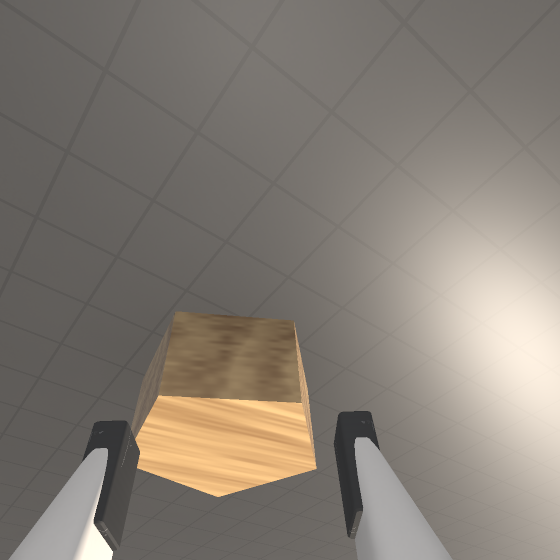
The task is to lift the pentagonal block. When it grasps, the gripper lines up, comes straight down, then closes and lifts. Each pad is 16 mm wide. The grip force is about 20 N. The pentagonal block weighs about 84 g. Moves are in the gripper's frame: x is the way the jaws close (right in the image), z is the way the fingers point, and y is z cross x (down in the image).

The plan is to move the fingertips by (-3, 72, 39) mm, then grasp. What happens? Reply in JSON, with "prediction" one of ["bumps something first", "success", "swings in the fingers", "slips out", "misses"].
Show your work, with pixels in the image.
Open fingertips: (179, 442) and (305, 436)
Their height above the table: 11 mm
Way in: clear.
The fingers overlap it by 27 mm from their tips.
They meet a corner or a slope.
That's too steep for friction to hold.
Answer: {"prediction": "slips out"}
